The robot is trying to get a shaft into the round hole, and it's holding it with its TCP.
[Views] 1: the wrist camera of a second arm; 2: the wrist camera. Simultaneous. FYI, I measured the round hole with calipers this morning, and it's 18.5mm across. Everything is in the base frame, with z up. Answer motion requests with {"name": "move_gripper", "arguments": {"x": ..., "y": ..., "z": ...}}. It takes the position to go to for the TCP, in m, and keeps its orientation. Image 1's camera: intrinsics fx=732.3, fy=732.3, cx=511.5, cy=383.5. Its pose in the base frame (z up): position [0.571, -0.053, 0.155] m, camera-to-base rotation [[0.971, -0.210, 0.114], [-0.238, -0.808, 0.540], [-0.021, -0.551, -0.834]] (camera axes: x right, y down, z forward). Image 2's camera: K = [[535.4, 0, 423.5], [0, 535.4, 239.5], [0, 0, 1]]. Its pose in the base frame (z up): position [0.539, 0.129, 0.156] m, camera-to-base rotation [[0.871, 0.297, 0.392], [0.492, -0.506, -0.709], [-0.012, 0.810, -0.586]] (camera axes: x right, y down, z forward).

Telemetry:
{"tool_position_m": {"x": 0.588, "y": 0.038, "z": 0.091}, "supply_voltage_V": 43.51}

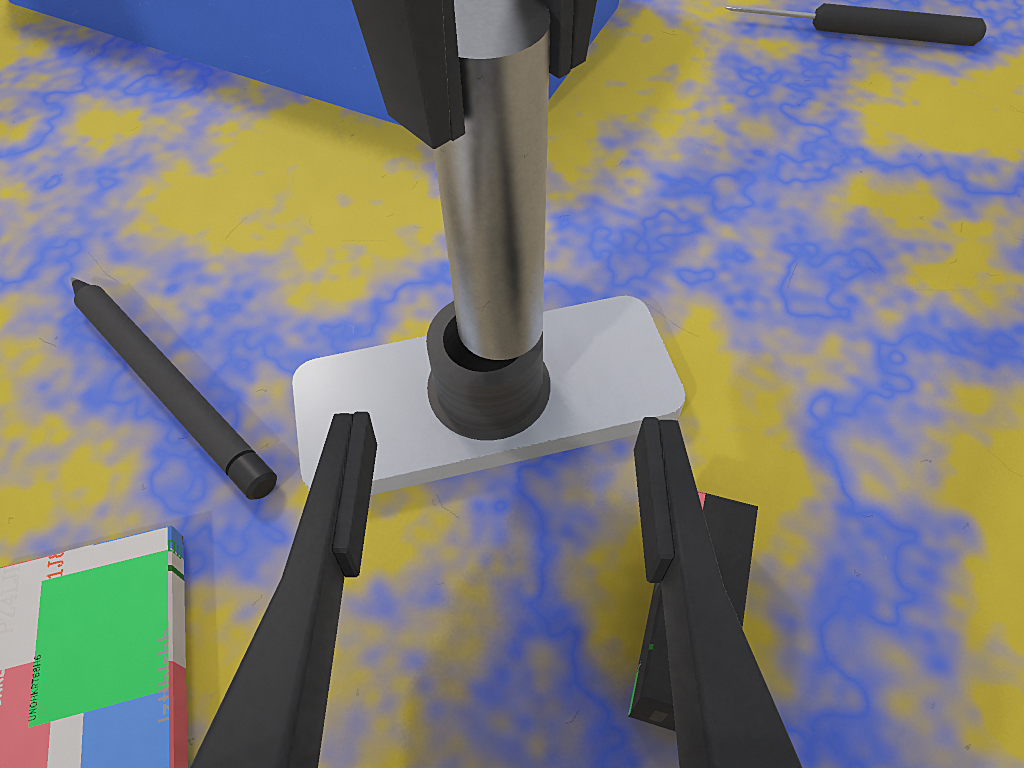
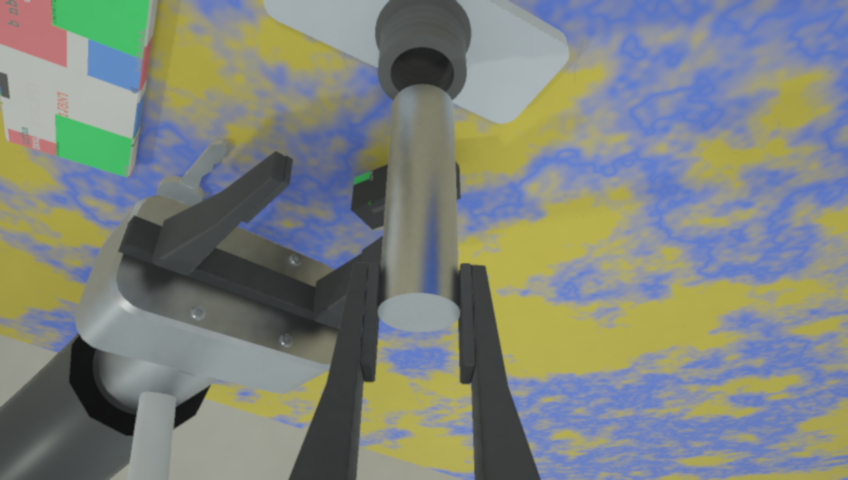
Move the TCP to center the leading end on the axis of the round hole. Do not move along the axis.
{"name": "move_gripper", "arguments": {"x": 0.585, "y": 0.042, "z": 0.091}}
